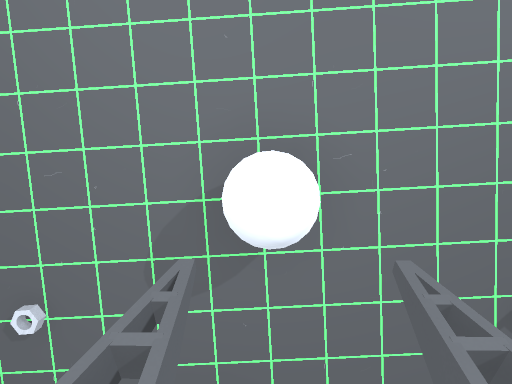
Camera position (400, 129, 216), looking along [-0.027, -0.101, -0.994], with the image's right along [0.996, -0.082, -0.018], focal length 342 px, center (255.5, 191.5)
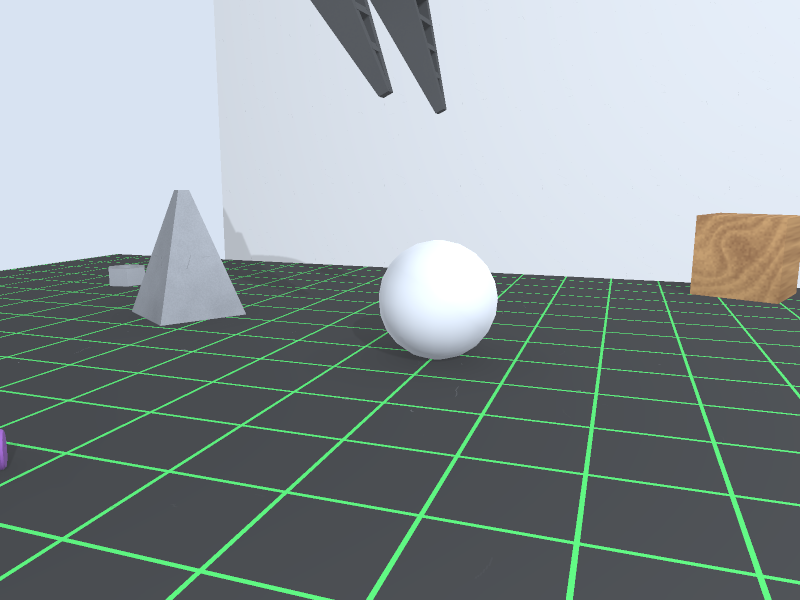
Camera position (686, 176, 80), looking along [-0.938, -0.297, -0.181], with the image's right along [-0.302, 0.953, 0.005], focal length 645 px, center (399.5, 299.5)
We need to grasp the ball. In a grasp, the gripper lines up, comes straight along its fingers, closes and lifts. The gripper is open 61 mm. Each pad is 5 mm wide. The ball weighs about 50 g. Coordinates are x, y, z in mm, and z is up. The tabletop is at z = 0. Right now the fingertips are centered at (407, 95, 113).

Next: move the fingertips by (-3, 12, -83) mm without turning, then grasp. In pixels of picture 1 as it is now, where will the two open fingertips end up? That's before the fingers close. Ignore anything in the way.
(217, 196) and (328, 197)

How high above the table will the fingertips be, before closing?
30 mm

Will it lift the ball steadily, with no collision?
Yes

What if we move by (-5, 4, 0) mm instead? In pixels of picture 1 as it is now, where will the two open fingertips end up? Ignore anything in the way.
(177, 253) and (375, 255)

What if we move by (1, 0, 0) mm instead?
(198, 263) and (396, 265)

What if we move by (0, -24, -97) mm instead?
(231, 253) and (333, 254)

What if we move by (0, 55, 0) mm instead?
(176, 82) and (385, 82)
